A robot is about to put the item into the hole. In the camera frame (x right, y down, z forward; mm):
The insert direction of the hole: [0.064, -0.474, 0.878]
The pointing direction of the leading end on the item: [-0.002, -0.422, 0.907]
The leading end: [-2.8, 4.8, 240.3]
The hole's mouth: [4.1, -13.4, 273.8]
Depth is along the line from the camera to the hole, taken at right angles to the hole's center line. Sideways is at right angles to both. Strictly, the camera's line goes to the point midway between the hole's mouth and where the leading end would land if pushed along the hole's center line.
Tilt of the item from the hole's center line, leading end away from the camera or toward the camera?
Away
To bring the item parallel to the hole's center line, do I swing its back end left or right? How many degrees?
Left, 3.3°
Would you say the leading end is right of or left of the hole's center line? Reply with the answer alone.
Left
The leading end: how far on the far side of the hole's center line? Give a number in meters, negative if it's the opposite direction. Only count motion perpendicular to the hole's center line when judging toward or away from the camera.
+0.001
